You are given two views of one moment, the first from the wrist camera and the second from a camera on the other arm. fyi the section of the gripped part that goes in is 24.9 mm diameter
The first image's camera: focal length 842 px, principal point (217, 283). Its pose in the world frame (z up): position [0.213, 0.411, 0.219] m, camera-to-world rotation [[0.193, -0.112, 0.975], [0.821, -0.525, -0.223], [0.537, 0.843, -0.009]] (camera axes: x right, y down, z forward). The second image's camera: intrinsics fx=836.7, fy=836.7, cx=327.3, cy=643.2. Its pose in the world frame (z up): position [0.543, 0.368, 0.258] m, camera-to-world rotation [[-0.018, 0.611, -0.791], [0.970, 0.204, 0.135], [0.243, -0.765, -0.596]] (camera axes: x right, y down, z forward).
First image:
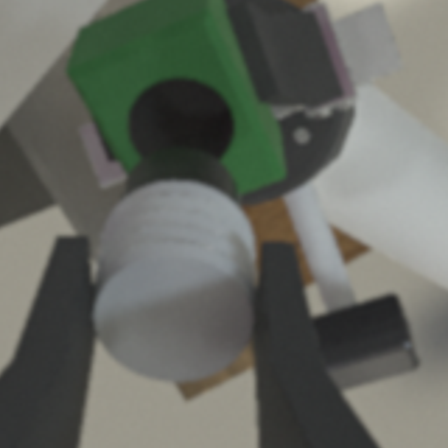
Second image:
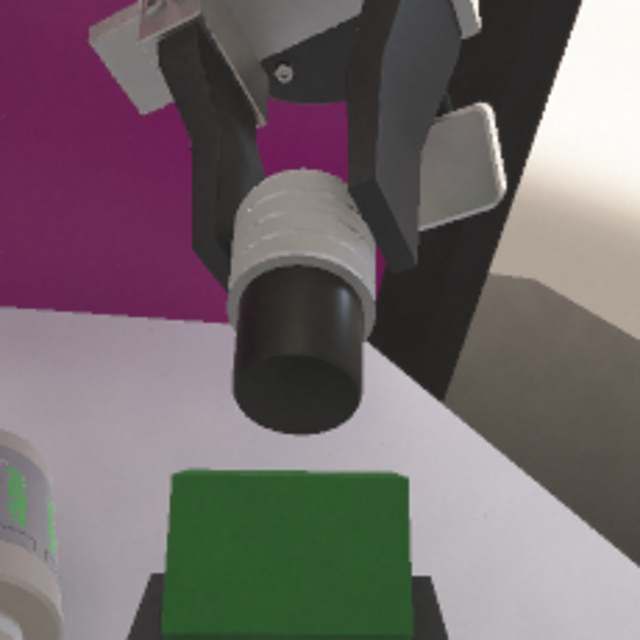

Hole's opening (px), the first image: (181, 127)
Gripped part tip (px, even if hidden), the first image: (180, 197)
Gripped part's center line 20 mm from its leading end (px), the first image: (178, 248)
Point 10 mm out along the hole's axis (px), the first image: (179, 148)
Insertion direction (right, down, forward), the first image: [-0.01, -0.62, 0.78]
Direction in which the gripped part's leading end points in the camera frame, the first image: [-0.01, -0.57, 0.82]
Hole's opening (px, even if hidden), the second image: (296, 533)
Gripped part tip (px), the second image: (297, 397)
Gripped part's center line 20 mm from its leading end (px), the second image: (301, 315)
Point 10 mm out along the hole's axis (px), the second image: (297, 484)
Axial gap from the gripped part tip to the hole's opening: 27.4 mm
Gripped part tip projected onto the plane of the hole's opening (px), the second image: (294, 527)
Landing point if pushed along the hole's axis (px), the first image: (184, 135)

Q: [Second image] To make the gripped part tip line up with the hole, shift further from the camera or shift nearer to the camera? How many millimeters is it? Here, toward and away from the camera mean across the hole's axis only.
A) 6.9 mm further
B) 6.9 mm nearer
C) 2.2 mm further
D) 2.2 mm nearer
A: C

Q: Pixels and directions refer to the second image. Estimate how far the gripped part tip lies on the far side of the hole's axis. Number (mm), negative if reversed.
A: -2.2

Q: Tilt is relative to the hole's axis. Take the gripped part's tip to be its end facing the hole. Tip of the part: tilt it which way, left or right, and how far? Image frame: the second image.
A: 1.6° to the right

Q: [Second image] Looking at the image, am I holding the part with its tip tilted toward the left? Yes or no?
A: Yes

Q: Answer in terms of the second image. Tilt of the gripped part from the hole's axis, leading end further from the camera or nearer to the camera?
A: Nearer

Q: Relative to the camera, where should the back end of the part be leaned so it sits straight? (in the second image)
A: Toward the camera
